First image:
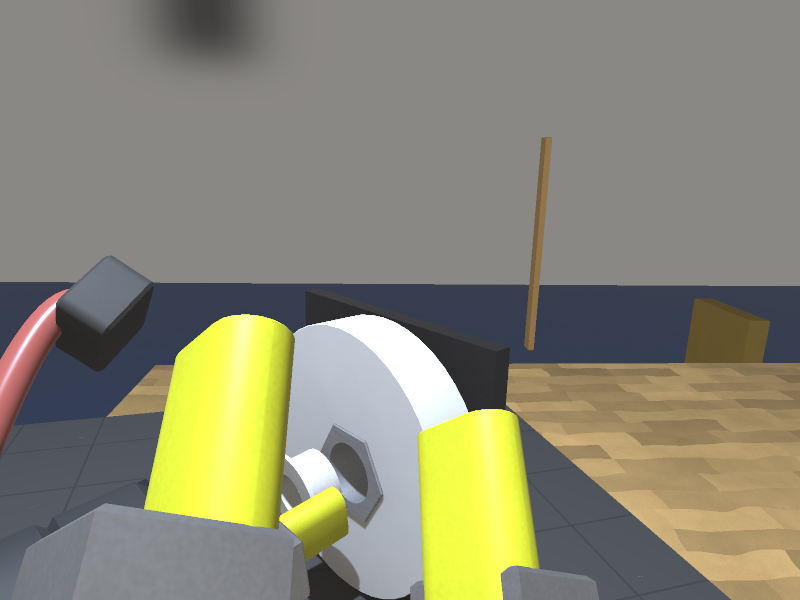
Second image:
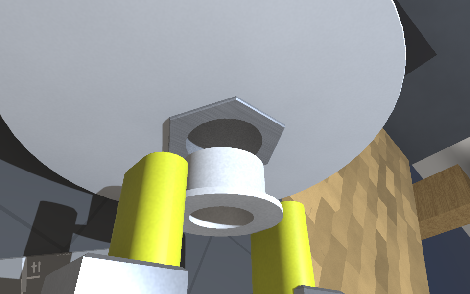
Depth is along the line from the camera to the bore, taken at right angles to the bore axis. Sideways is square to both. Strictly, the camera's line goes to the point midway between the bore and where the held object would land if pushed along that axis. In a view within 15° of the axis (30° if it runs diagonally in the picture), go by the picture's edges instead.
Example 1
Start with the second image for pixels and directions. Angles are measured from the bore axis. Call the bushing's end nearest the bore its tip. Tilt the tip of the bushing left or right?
Left
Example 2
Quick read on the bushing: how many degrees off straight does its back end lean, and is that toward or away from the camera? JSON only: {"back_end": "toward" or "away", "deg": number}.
{"back_end": "away", "deg": 5}
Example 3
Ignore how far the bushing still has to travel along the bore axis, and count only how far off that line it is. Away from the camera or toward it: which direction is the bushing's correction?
Away from the camera.
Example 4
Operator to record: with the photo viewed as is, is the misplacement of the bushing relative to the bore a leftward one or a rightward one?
Leftward
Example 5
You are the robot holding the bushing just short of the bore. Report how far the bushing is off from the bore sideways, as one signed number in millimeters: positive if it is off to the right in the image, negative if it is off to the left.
-1 mm
